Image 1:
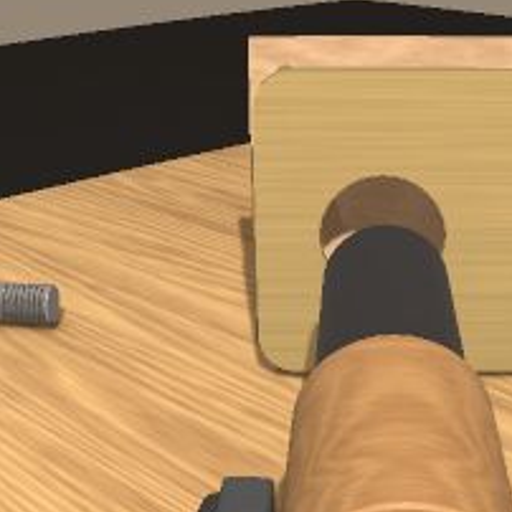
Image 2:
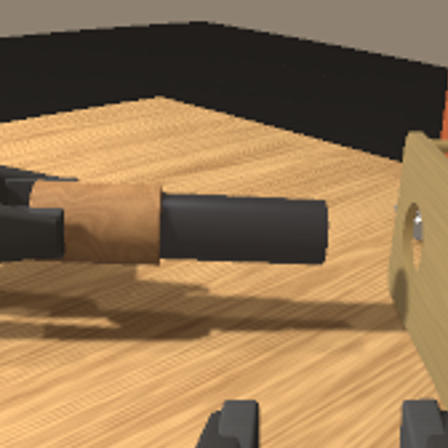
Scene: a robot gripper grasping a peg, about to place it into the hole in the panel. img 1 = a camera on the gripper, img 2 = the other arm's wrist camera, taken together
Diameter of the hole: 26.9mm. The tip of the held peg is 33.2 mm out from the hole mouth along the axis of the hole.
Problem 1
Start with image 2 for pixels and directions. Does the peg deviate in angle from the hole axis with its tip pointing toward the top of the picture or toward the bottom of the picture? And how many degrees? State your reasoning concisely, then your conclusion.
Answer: Tip at (322, 232)
50 mm back along its center line: (181, 226)
If it were straight, that would be at (181, 226)
The difference has a component of 0.0 px toward the top of the picture
At about 2.86 px/mm, that's 0.0 / 2.86 = 0.0 mm
Its tail end leans asin(0.0 / 50) = 0° that way
Final answer: 0°
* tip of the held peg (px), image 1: (385, 284)
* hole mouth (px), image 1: (382, 236)
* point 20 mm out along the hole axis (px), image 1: (384, 267)
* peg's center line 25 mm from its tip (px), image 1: (388, 337)
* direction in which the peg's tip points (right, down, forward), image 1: [0.00, -0.30, 0.95]
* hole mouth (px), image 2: (412, 239)
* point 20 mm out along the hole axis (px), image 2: (358, 237)
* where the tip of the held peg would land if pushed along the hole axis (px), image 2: (412, 236)
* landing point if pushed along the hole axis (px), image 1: (382, 230)

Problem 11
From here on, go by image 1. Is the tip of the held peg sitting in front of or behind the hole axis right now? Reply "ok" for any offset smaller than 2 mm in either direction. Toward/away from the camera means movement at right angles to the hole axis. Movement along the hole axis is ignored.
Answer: ok
